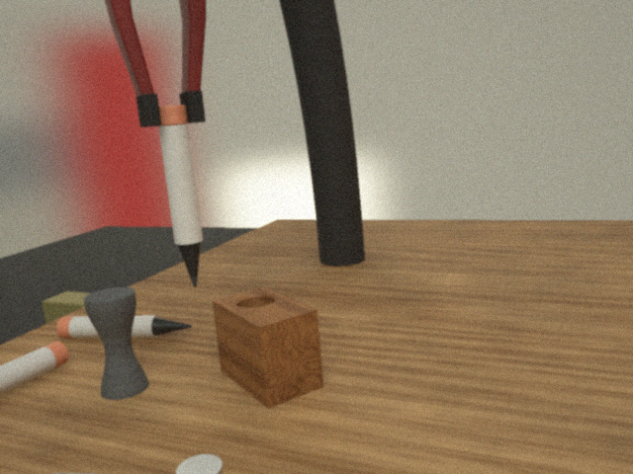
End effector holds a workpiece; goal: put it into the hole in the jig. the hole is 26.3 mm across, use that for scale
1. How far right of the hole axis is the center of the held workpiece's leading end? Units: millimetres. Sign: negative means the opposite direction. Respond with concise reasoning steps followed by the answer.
Bottom at (195,287), hole at (255,300)
Gap along the axis ≈ 13.6 mm
Pushed straight in, it lands at (197,305)
Its miss has a component of 58.1 px left
Scale that way ≈ 1.46 px/mm
Offset = 58.1 / 1.46 = 39.8 mm
So: -39.8
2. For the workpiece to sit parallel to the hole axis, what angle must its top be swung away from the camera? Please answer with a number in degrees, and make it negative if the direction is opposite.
0
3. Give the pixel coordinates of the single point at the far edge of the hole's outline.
(253,294)
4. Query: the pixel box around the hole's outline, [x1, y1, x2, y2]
[236, 294, 274, 307]
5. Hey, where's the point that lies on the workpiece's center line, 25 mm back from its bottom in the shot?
(190,252)
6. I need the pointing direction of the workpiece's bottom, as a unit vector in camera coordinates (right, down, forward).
[0.08, 0.97, 0.22]
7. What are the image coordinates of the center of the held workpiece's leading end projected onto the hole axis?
(253,281)
